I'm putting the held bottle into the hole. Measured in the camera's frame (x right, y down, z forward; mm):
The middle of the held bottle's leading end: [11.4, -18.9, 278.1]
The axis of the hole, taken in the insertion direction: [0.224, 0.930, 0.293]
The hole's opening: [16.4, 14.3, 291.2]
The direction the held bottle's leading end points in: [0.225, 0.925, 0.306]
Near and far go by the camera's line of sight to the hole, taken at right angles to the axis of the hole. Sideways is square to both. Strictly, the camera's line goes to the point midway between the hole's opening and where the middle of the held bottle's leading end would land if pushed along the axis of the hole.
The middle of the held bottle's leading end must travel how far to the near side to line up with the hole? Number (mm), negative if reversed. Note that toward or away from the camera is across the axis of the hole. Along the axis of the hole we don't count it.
-2.6
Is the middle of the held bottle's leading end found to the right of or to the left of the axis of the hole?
right
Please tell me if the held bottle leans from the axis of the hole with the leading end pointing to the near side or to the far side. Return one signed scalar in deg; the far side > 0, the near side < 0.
+1
